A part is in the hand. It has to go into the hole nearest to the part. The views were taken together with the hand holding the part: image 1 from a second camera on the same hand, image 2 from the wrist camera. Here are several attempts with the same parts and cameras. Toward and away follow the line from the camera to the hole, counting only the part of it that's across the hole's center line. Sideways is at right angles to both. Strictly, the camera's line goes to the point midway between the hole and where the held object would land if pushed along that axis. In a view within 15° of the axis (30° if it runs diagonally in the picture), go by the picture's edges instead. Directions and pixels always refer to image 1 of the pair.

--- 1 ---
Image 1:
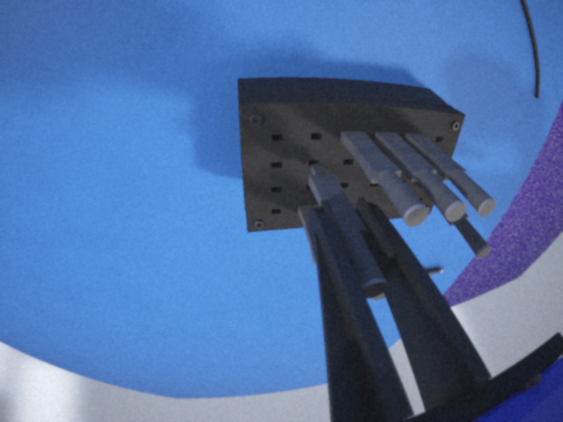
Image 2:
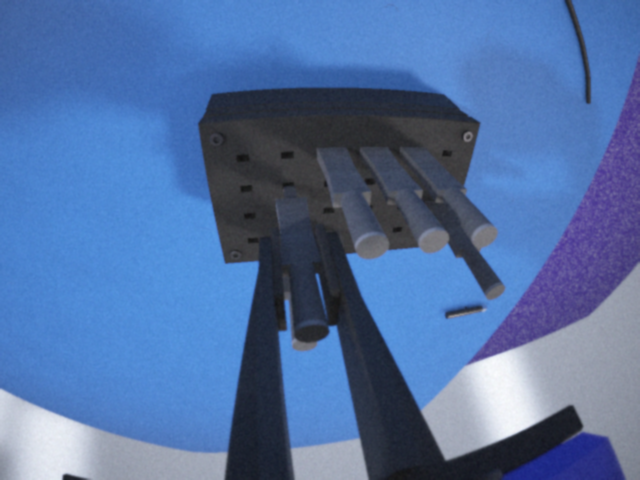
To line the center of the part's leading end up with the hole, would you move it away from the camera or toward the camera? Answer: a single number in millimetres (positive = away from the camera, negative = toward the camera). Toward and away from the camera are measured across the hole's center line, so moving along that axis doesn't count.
0
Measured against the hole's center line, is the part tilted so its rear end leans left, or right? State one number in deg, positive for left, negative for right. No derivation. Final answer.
0
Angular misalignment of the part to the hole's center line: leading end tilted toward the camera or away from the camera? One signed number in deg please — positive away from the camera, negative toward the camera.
0
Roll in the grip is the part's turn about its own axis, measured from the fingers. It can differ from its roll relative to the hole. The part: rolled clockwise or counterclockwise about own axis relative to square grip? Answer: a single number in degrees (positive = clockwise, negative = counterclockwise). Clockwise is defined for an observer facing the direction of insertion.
0
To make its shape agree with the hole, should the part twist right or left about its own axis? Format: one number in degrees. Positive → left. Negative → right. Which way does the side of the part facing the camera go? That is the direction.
0
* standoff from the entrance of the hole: 3 mm

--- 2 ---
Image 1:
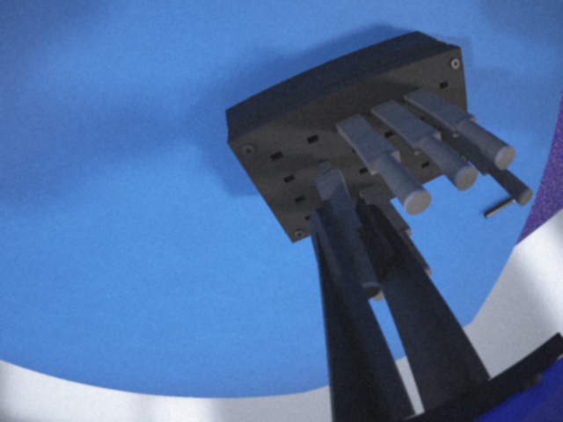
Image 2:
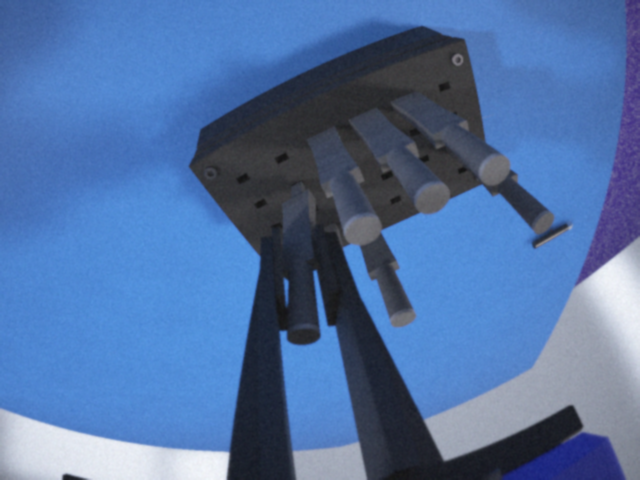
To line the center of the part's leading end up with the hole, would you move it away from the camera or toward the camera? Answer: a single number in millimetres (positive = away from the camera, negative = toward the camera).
0
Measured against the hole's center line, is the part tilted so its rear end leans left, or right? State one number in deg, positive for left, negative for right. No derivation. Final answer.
5
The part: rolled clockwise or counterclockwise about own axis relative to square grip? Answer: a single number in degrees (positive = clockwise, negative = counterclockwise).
-32
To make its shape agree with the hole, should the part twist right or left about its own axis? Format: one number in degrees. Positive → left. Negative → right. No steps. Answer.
-6
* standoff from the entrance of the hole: 0 mm

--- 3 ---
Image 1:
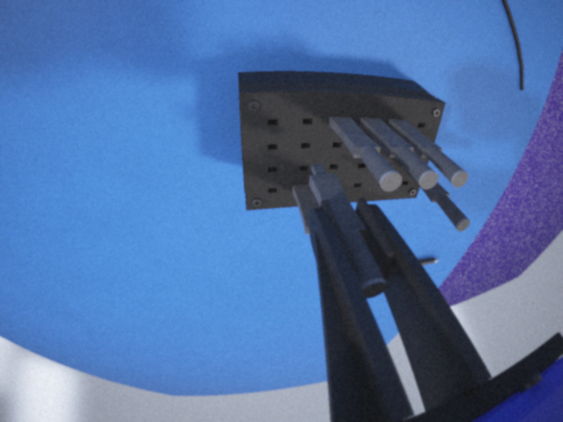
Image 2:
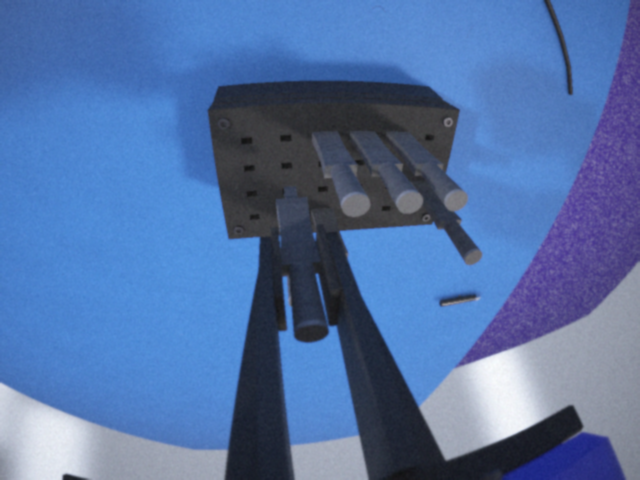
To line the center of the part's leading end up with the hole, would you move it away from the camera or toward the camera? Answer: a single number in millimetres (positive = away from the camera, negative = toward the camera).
0
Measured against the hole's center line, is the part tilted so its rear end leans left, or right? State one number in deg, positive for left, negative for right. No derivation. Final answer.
0
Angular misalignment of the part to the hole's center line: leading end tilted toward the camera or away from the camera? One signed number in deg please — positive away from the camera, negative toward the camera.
0
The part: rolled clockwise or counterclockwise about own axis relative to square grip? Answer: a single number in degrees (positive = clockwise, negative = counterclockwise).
0
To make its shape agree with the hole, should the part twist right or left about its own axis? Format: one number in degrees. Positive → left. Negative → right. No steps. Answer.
0
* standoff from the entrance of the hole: 18 mm

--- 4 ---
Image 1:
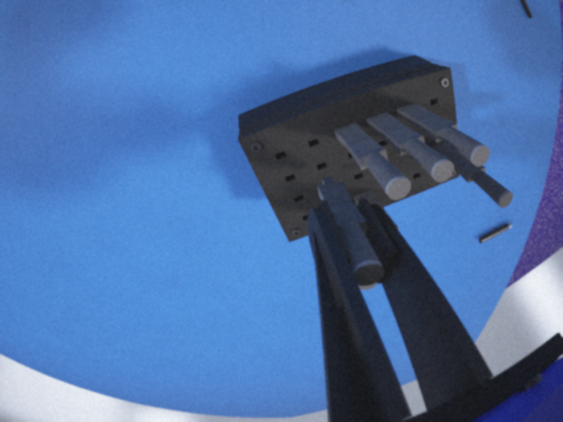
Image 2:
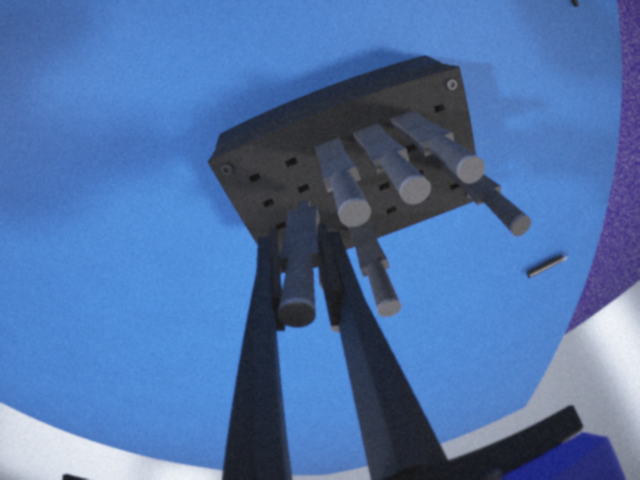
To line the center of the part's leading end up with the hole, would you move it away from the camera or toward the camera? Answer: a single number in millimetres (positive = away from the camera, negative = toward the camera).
-1
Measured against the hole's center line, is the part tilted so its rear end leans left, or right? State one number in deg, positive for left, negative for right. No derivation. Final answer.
1
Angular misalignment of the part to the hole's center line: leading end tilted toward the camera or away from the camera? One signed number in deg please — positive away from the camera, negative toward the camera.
8
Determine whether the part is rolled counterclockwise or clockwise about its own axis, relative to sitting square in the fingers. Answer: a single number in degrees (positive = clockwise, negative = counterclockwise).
-10
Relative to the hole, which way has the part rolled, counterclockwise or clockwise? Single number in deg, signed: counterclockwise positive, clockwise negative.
-11
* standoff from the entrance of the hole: 10 mm

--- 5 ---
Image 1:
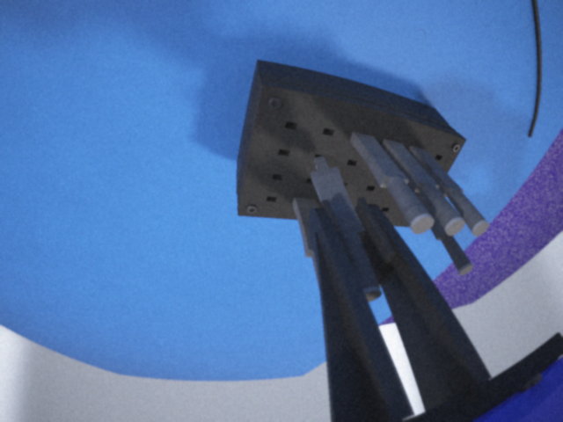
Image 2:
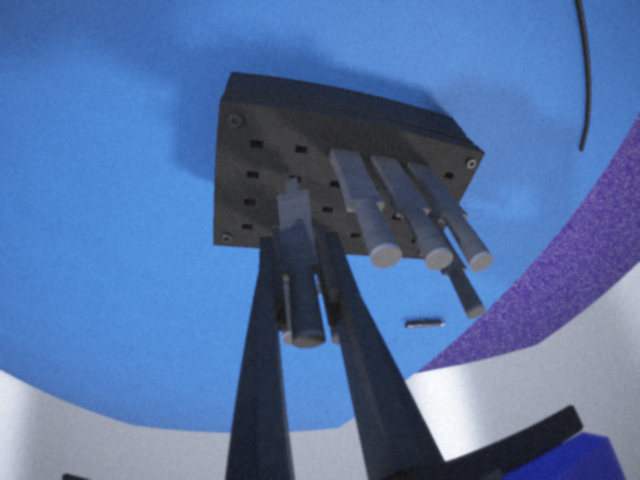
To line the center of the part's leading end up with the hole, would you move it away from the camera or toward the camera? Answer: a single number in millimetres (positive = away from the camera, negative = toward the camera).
2
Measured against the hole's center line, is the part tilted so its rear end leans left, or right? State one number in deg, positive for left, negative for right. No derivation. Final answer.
2
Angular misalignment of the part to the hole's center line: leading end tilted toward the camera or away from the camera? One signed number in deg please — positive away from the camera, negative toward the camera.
-3
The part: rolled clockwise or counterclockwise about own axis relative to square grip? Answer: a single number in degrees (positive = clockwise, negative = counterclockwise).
-12
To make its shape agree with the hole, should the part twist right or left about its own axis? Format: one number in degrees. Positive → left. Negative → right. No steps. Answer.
-23
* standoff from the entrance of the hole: 4 mm

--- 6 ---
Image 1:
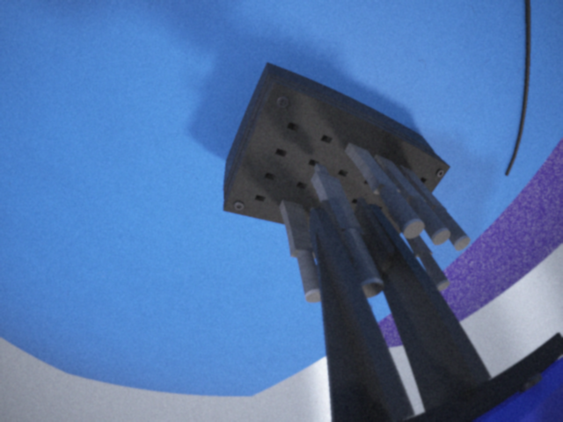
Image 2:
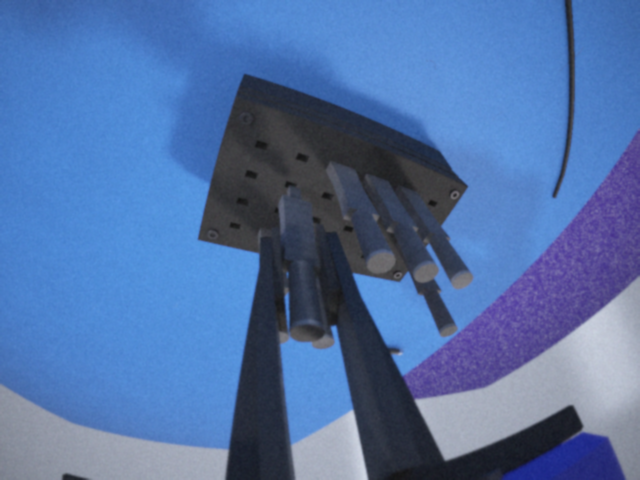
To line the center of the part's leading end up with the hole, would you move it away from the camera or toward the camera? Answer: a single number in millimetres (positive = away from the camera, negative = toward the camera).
1
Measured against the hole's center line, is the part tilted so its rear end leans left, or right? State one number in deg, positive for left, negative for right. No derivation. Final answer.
2
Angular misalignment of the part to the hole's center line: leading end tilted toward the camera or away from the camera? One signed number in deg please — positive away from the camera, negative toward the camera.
1
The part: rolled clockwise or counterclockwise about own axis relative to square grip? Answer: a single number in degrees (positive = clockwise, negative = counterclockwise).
22
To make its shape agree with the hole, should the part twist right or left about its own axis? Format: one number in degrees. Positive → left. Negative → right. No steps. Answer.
1
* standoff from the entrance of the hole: 6 mm
